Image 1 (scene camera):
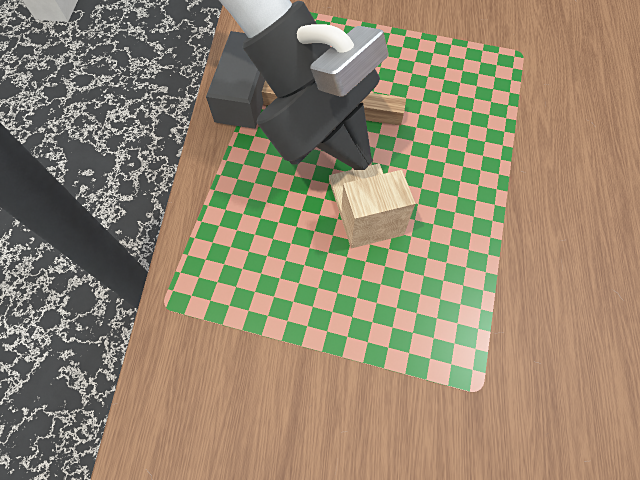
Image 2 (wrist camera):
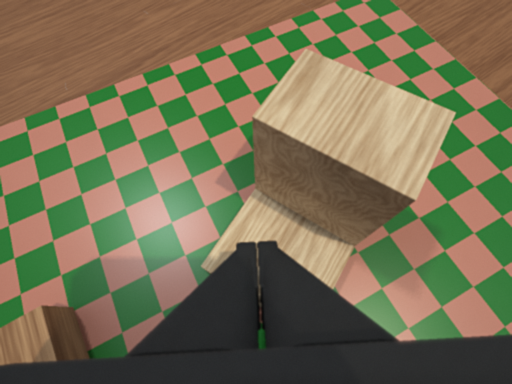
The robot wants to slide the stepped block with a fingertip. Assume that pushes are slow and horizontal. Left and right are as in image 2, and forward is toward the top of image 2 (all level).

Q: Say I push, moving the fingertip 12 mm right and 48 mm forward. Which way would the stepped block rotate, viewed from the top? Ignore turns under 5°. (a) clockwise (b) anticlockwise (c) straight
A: a
